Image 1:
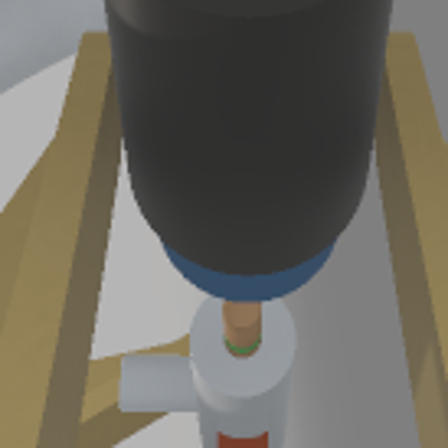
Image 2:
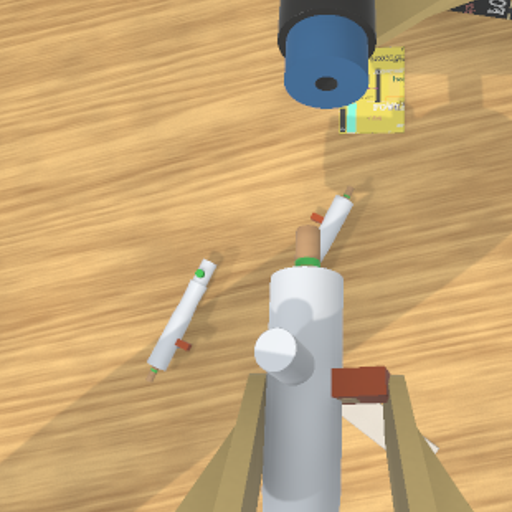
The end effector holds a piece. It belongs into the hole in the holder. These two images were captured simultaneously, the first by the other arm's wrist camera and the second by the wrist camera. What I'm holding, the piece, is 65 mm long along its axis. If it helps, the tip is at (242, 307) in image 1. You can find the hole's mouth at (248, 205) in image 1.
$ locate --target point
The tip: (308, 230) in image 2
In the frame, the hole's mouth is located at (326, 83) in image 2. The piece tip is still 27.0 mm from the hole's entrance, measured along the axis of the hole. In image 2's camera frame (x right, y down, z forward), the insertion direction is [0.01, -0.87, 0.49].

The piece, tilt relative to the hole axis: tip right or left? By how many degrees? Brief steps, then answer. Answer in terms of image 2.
Tip at (308, 230)
30 mm back along its center line: (302, 448)
If it were straight, that would be at (302, 448)
The difference has a component of 0.0 px left
At about 8.03 px/mm, that's 0.0 / 8.03 = 0.0 mm
Its back end leans asin(0.0 / 30) = 0° that way
So: 0°

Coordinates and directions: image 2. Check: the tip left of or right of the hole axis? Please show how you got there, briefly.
Tip at (308, 230), hole at (326, 83)
Gap along the axis ≈ 27.0 mm
Pushed straight in, it lands at (312, 83)
Its miss has a component of 14.4 px left
Scale that way ≈ 5.97 px/mm
Offset = 14.4 / 5.97 = 2.4 mm
So: Left

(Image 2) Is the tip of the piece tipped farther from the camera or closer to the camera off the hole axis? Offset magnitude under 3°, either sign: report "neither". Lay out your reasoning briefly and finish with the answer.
If it were straight, the piece would be seen about 65° from end-on
It's seen about 65° from end-on
Its back end leans 65 - 65 = 0°
So: neither
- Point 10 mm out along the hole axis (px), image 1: (248, 258)
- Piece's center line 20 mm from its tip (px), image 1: (242, 381)
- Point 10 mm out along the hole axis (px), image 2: (325, 133)
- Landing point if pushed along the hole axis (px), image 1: (241, 175)
